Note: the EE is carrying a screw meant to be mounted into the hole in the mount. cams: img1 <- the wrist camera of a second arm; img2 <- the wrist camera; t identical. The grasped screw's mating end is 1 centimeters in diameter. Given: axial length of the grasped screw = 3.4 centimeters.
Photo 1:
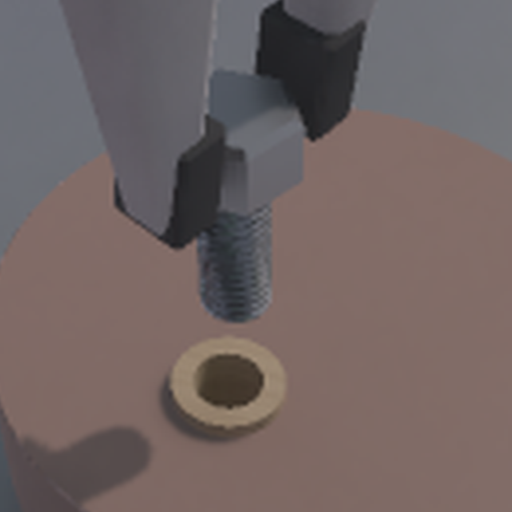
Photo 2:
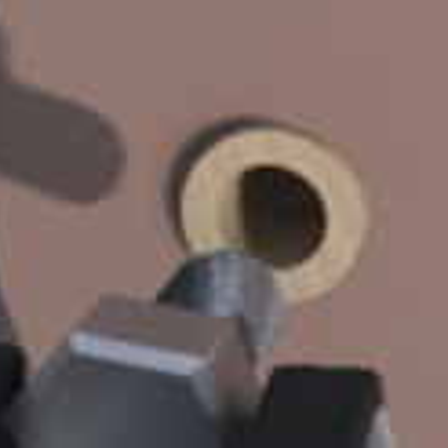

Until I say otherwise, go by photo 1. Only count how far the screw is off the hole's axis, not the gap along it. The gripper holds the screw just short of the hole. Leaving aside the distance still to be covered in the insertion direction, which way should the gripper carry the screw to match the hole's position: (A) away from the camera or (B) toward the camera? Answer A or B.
A

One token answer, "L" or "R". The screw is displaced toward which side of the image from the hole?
R

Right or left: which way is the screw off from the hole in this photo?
It's off to the right.
